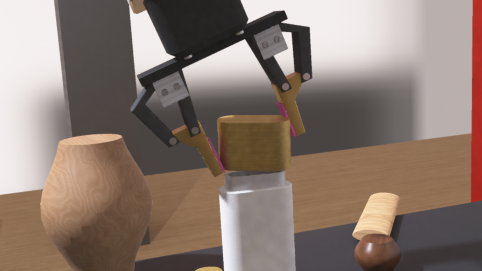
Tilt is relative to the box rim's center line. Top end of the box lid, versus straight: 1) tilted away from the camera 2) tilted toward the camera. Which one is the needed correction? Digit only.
1
